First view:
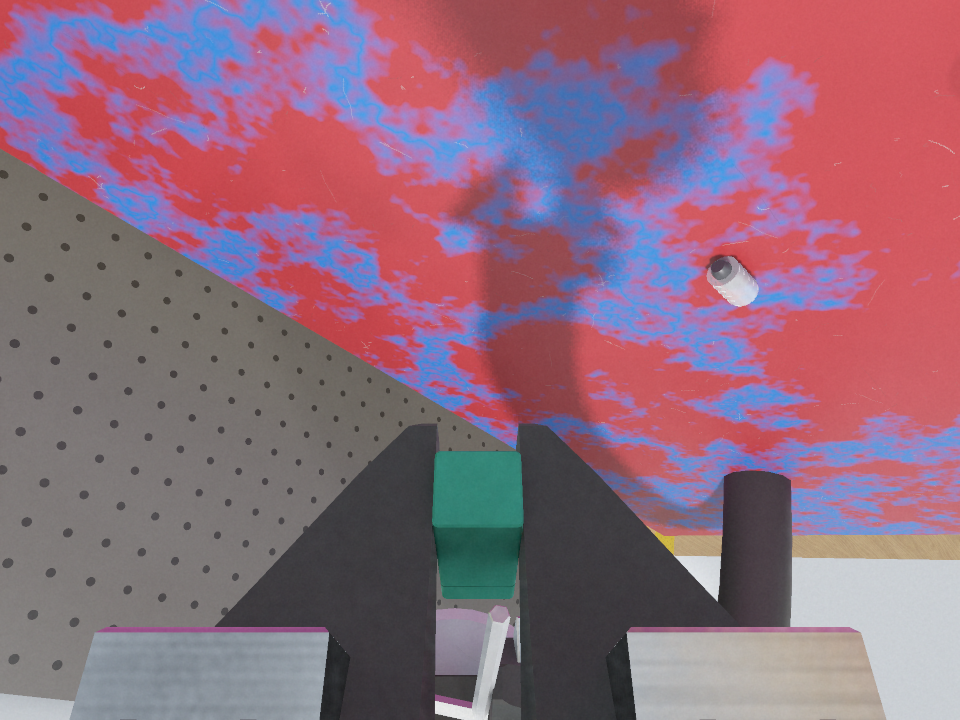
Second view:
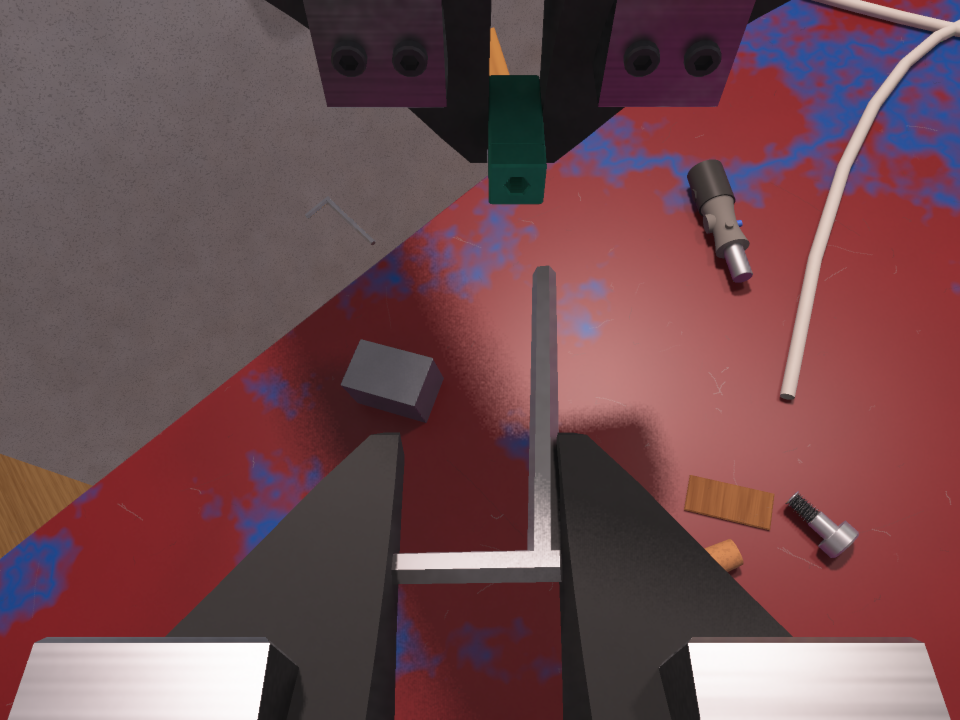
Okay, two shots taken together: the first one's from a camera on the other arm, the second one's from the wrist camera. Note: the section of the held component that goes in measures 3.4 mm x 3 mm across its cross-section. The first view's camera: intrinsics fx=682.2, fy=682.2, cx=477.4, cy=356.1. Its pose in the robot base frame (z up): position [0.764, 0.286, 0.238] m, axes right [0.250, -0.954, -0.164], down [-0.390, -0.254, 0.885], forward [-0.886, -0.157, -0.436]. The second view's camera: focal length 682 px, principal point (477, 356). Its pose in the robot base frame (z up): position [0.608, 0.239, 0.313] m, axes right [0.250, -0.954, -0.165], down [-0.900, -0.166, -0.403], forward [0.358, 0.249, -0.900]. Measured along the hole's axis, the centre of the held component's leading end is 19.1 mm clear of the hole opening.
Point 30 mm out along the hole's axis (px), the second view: (523, 336)
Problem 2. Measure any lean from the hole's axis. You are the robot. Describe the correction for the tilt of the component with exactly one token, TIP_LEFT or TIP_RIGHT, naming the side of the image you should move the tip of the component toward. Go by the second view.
TIP_LEFT
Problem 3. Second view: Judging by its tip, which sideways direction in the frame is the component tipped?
Right
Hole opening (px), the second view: (517, 186)
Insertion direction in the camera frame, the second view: [0.00, -0.83, 0.56]
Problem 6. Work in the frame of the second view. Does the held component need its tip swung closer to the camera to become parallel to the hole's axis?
Yes
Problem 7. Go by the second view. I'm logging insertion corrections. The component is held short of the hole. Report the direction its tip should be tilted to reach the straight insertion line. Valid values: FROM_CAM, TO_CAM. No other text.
TO_CAM
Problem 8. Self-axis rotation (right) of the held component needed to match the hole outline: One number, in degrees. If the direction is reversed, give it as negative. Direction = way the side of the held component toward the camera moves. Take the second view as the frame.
10
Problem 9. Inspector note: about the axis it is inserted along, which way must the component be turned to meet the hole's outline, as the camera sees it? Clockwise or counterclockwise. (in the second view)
clockwise
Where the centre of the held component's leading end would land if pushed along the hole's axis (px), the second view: (537, 182)
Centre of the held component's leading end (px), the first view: (499, 614)
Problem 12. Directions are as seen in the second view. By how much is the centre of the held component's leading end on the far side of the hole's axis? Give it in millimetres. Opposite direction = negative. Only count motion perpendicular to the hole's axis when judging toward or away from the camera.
-0.4
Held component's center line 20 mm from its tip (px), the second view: (544, 376)
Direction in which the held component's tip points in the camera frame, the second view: [0.07, -0.73, 0.68]
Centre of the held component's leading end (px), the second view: (544, 272)
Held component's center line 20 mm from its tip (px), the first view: (489, 664)
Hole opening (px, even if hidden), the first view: (477, 566)
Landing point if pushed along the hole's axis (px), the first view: (503, 572)
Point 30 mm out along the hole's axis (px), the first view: (477, 628)
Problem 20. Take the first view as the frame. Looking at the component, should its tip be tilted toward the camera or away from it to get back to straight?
toward
